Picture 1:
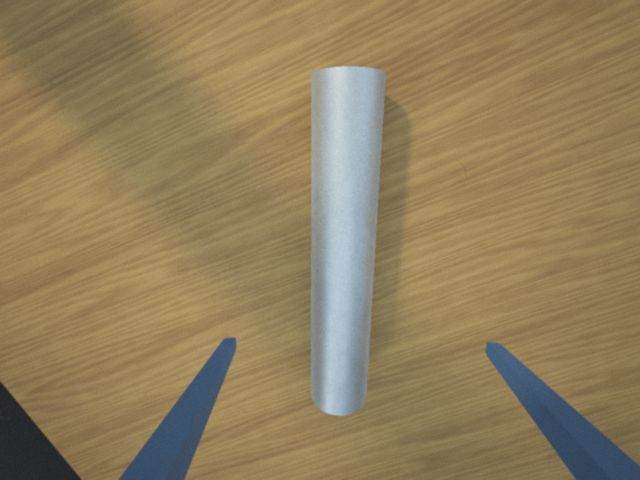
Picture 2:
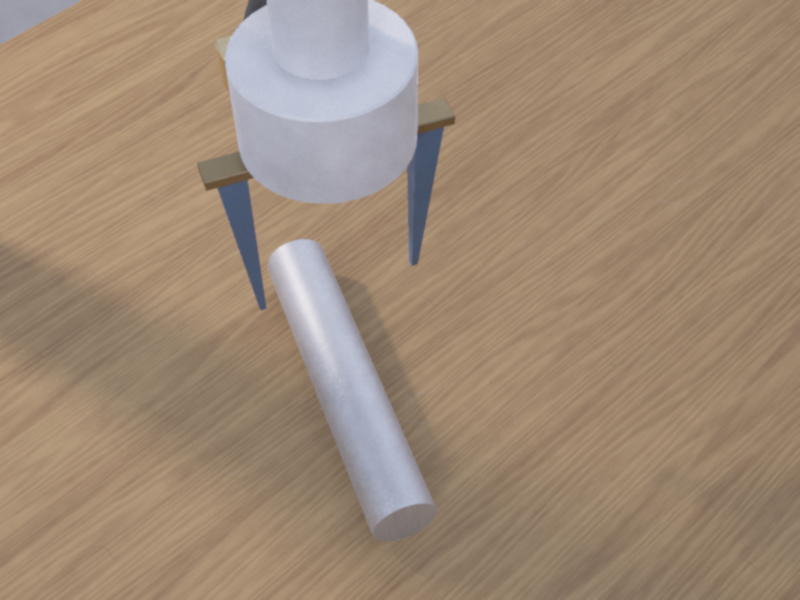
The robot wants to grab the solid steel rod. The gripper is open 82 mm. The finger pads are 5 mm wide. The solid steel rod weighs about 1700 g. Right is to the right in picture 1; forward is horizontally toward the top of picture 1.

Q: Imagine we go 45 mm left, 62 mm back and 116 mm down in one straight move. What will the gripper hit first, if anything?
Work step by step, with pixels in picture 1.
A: Path of the gripper's tip: (360, 344) to (278, 323)
Height above the table: 110 mm to -6 mm
After 94 mm, a finger hits the solid steel rod at (362, 331).
Answer: The solid steel rod
